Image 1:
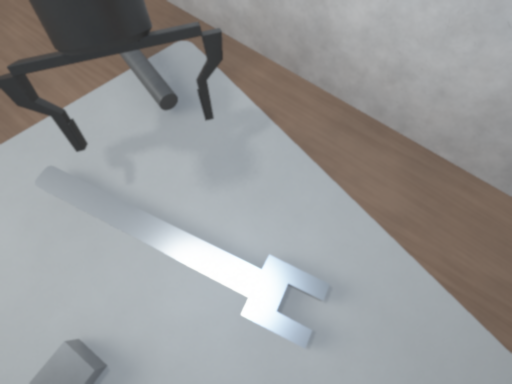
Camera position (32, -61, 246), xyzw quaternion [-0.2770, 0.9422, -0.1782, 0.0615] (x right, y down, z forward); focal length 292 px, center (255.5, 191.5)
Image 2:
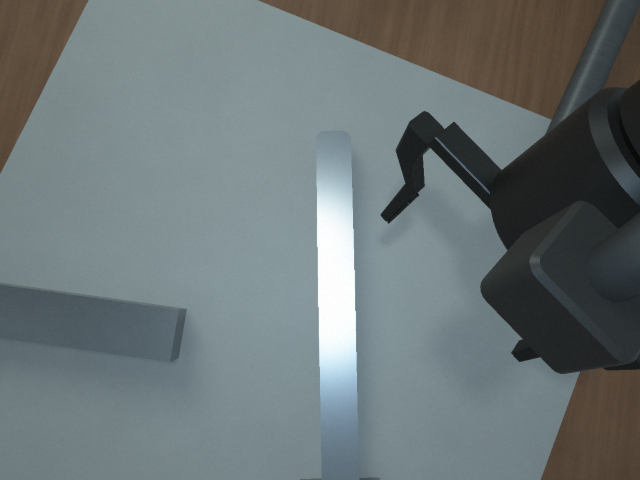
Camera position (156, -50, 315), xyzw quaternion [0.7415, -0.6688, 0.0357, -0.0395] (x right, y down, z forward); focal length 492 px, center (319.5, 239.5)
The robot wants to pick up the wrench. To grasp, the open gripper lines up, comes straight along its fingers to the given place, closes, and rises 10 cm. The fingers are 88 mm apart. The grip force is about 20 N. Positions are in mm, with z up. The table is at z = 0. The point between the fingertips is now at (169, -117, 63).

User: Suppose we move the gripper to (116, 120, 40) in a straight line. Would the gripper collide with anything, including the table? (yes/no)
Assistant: no
